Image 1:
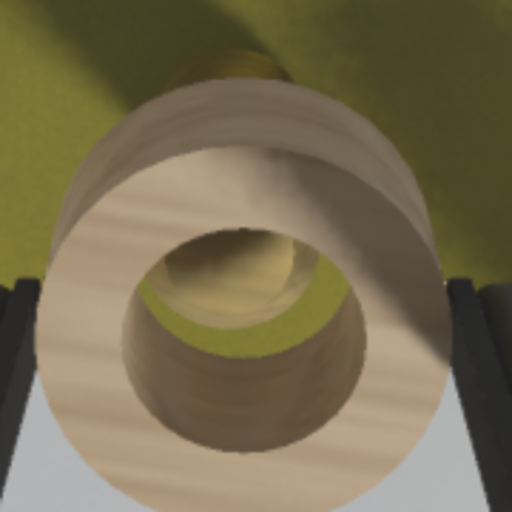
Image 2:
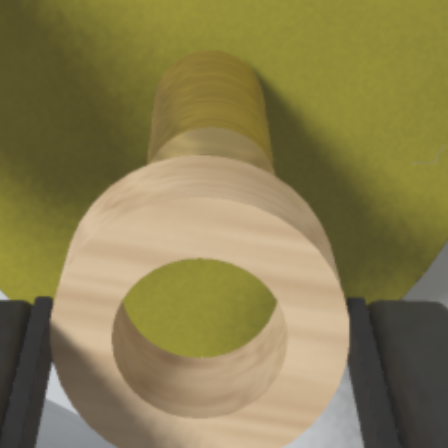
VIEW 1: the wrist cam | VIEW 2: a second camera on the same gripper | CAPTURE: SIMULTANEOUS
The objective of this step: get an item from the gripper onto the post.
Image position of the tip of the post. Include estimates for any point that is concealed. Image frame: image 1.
(229, 253)
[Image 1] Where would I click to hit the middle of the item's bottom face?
(243, 255)
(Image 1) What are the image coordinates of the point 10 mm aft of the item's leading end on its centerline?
(243, 323)
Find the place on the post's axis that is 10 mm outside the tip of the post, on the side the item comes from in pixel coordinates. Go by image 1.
(228, 307)
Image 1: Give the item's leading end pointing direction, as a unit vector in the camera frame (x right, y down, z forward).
[0.00, -0.23, 0.97]
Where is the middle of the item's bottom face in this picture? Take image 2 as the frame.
(200, 285)
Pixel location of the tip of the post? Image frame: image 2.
(210, 198)
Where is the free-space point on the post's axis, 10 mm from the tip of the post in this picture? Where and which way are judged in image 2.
(211, 237)
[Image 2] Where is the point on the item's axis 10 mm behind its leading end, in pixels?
(199, 329)
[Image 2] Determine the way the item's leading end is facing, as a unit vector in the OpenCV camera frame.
[0.00, -0.42, 0.91]
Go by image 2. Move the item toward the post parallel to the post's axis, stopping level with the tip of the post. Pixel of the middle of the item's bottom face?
(200, 238)
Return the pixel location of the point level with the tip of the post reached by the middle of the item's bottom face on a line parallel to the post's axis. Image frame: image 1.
(243, 197)
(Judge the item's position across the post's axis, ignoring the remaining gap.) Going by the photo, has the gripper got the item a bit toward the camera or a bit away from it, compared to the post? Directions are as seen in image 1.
A bit toward the camera, 4.3 mm.
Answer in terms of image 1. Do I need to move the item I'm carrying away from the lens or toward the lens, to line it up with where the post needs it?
I need to move it away from the lens.
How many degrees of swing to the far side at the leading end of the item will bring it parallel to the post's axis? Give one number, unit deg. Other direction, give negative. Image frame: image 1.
3
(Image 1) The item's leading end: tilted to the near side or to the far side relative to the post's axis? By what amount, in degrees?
Near side, 3°
